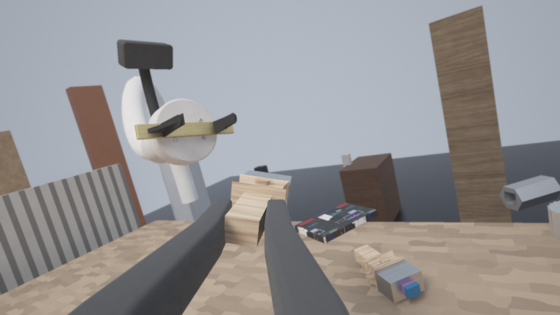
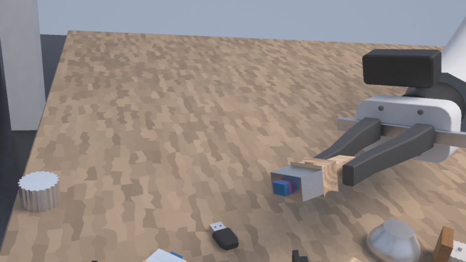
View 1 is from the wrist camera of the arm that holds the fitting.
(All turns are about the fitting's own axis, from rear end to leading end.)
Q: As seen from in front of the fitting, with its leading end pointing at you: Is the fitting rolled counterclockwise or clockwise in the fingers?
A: counterclockwise

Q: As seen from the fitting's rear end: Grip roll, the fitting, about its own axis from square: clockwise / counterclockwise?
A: clockwise
